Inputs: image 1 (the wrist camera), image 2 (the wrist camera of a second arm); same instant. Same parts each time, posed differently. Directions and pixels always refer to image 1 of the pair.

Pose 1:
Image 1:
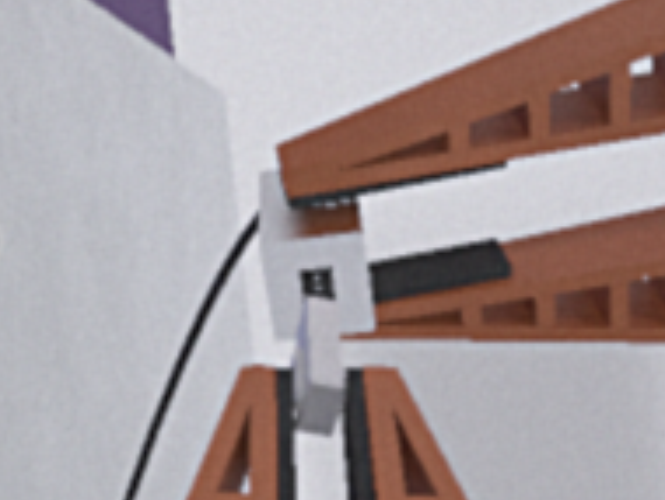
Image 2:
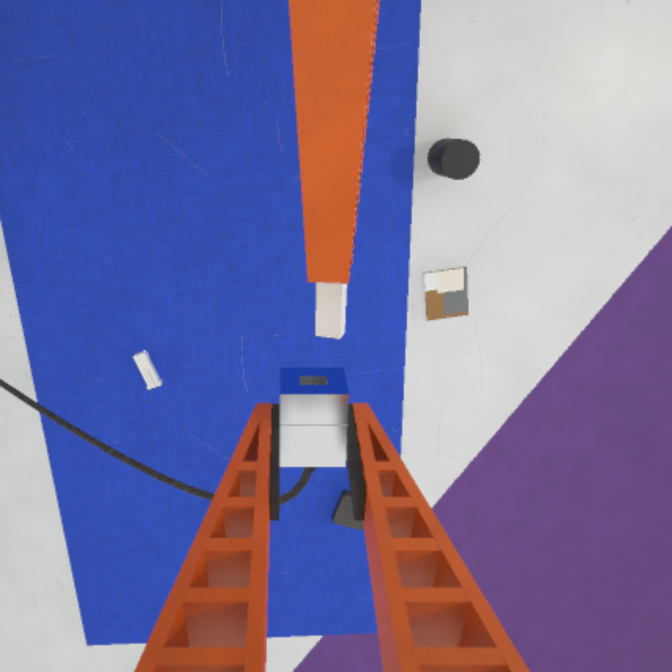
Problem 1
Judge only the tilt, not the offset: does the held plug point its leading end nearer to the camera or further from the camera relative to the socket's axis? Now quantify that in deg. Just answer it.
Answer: 0°
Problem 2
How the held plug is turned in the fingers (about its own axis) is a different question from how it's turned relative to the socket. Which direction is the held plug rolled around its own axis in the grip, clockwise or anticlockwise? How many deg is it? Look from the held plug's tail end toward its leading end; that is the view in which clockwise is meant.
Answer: 12° clockwise
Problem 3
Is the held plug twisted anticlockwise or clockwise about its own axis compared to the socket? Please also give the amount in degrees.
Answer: 21° clockwise
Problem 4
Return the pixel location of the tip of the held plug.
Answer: (316, 316)
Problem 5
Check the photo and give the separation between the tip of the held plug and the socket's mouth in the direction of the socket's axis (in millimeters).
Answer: 13.9

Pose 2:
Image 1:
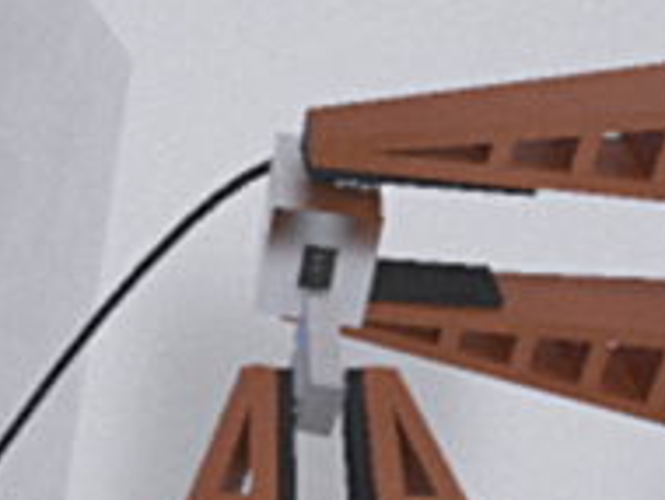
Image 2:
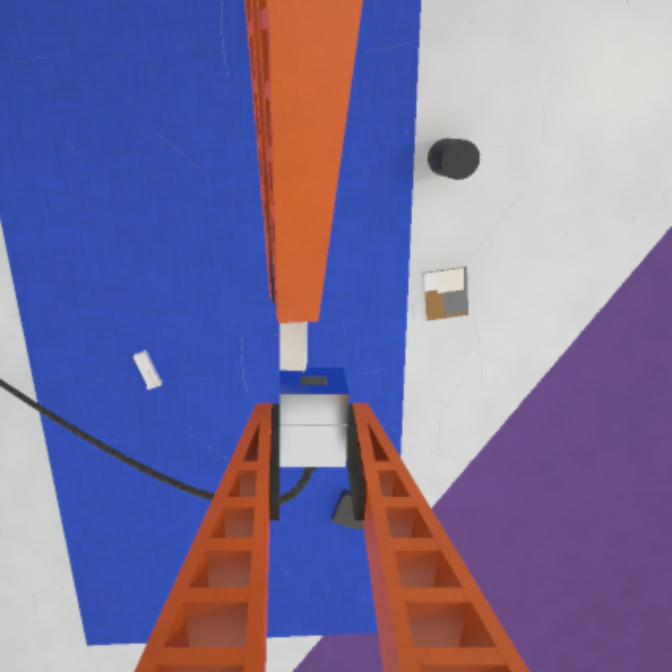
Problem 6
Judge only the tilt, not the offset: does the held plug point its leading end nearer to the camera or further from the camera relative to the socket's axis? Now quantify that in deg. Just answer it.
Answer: 0°
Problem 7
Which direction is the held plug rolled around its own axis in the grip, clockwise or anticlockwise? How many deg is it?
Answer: 14° clockwise
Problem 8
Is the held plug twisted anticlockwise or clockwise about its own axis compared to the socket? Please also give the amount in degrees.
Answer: 6° clockwise
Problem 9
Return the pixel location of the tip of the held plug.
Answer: (315, 316)
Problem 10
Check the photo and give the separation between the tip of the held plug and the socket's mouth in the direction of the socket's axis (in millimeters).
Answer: 4.4

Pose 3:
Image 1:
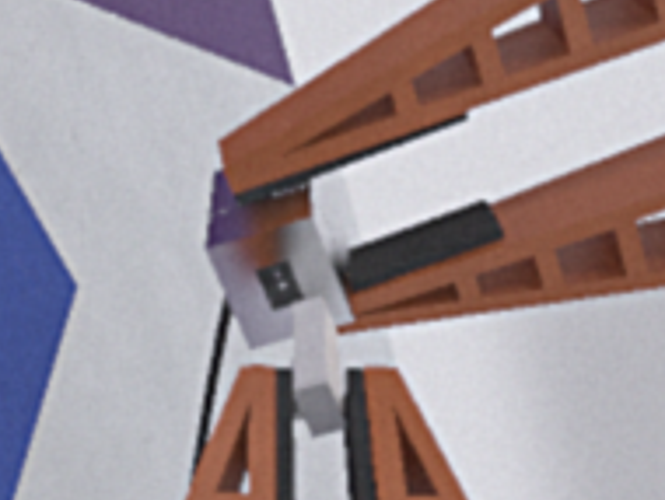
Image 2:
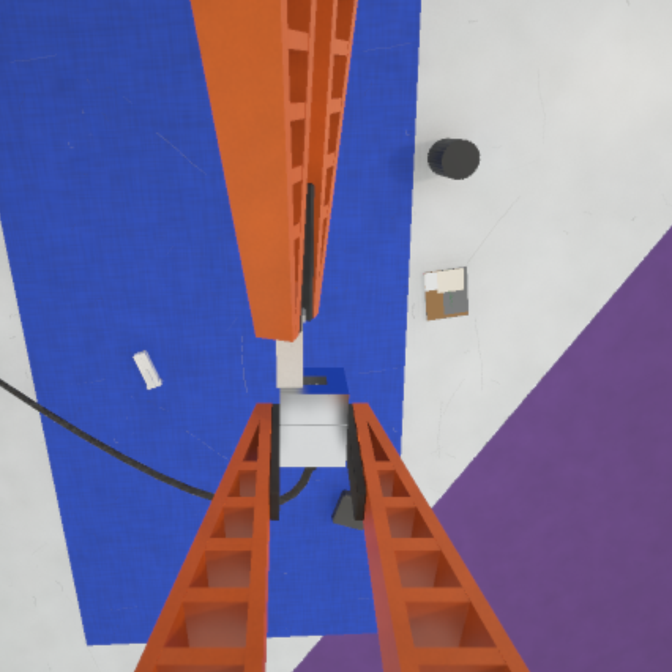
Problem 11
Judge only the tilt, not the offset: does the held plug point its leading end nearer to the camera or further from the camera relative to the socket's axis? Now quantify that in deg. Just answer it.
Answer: 0°
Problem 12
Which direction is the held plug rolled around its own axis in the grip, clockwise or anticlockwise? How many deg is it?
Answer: 20° anticlockwise
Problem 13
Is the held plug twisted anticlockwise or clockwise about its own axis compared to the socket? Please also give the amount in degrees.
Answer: 0°
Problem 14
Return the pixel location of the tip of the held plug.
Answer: (315, 316)
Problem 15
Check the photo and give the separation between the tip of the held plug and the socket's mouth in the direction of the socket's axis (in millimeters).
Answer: 0.2

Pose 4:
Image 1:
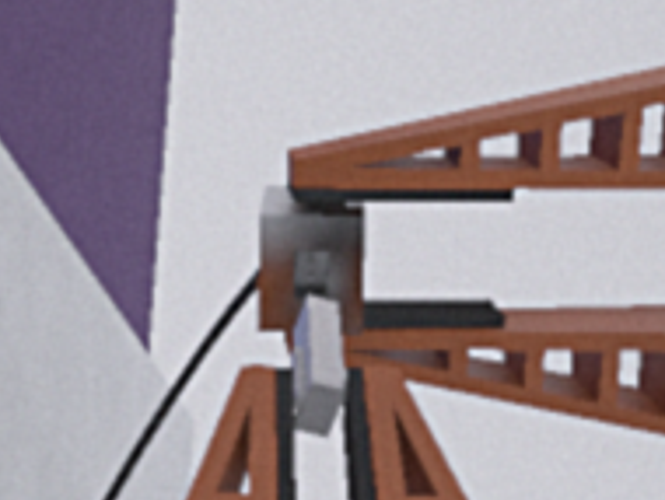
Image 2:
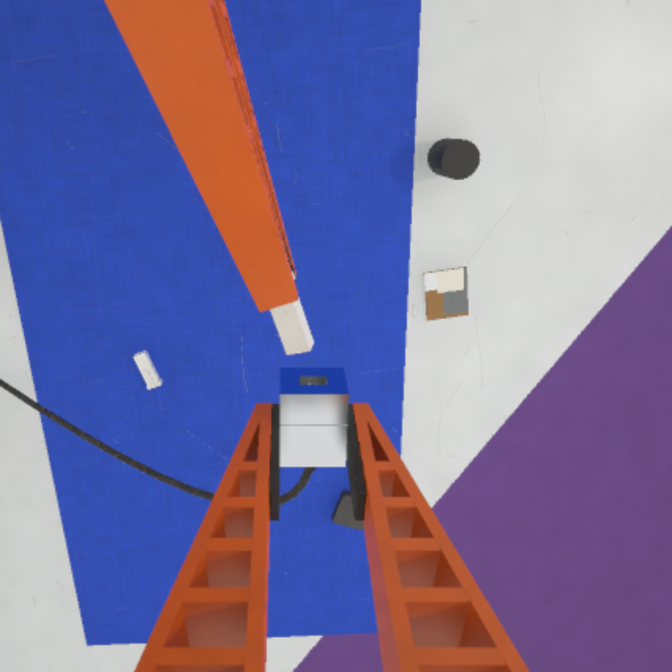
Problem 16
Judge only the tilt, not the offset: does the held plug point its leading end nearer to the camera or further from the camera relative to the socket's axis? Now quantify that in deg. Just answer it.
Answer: 18° nearer
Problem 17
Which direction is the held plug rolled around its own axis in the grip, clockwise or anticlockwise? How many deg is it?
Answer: 17° clockwise
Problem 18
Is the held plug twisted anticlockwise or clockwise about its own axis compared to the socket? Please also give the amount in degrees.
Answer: 17° clockwise
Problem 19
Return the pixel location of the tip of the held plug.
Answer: (315, 316)
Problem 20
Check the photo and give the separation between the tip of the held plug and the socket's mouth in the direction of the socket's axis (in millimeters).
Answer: 9.9

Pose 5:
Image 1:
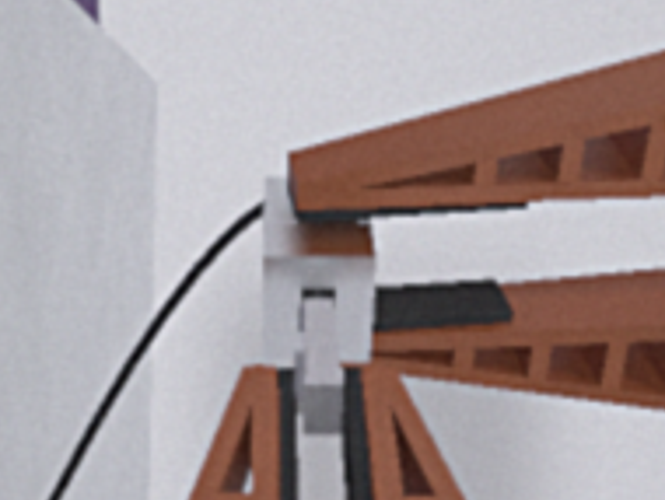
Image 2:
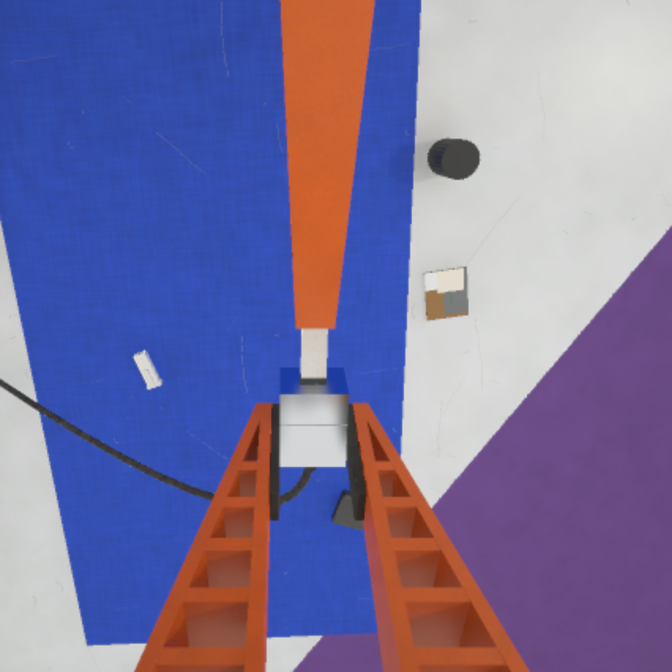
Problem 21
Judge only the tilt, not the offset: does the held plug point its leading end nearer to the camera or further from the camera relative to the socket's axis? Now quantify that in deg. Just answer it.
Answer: 0°
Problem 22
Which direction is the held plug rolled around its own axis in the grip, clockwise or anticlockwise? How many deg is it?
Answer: 0°
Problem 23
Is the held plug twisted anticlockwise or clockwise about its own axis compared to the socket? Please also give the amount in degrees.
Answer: 0°
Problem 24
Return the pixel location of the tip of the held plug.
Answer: (318, 317)
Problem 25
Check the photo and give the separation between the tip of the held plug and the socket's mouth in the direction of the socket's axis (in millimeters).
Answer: 1.7
